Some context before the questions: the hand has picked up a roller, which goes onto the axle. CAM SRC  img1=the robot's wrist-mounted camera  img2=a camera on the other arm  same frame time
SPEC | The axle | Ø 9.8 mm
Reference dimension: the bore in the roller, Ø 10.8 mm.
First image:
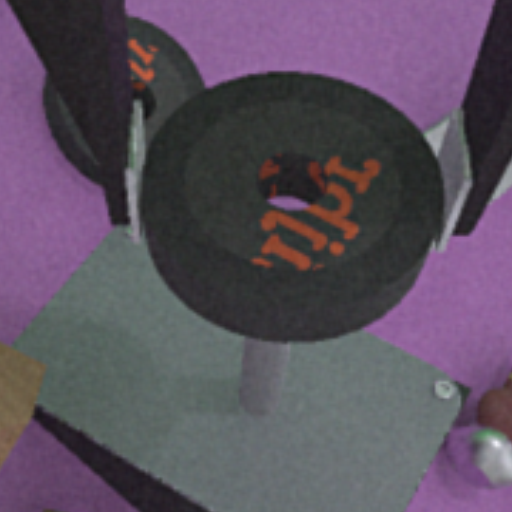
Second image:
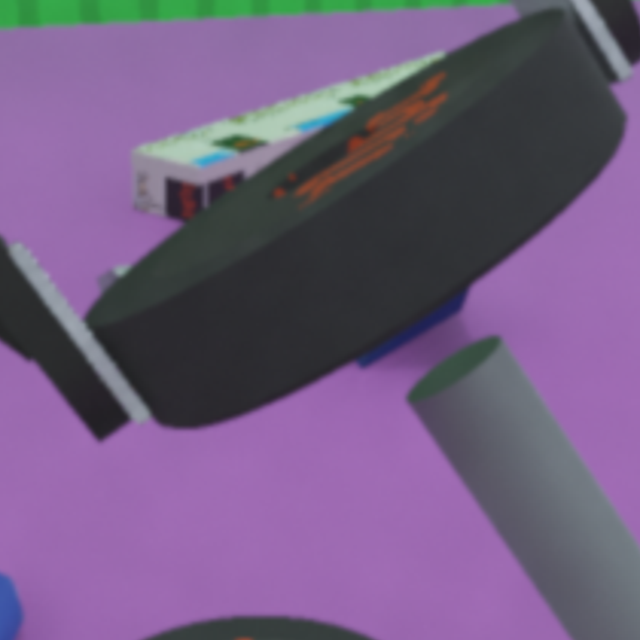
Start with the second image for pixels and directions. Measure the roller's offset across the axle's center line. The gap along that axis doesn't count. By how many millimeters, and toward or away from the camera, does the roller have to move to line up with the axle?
3.9 mm away from the camera.

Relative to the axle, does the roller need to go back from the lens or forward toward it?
Back from the lens, 3.9 mm.

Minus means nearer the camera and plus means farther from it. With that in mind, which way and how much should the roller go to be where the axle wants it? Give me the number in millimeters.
+3.9 mm
